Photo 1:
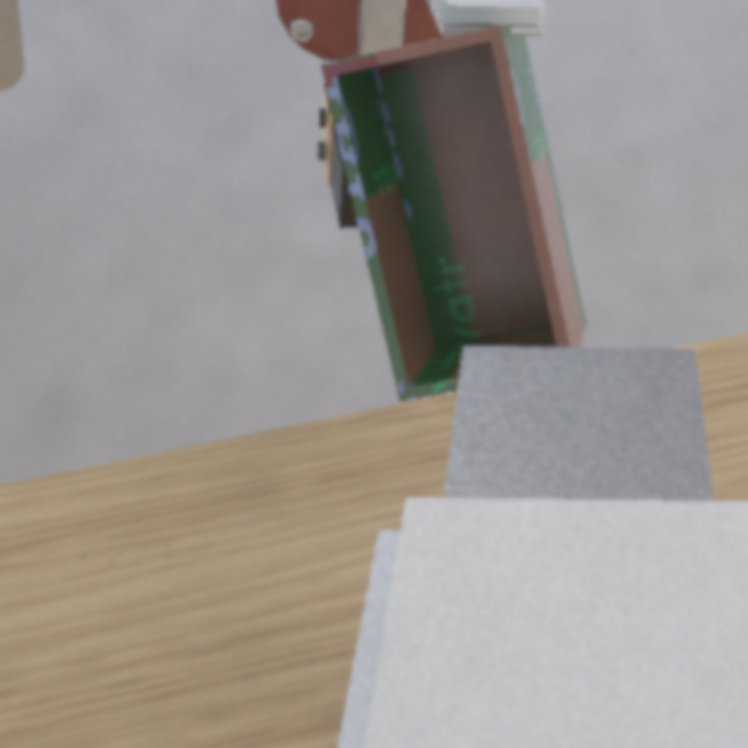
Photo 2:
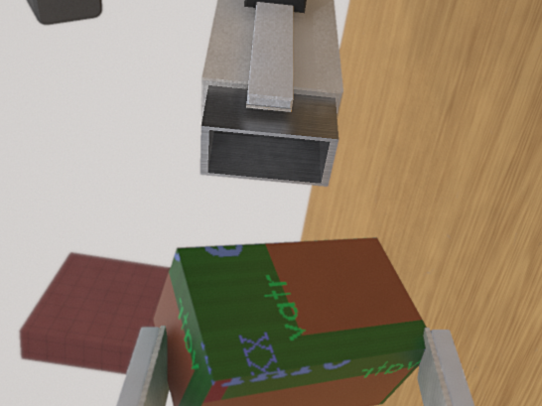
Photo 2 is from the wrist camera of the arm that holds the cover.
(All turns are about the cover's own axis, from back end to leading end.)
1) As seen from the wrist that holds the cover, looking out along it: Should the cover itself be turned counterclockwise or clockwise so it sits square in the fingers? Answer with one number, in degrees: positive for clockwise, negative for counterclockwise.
-21
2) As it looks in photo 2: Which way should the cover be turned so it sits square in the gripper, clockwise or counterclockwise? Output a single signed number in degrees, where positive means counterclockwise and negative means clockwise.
21
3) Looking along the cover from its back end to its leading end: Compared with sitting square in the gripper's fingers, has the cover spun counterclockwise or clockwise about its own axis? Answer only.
clockwise
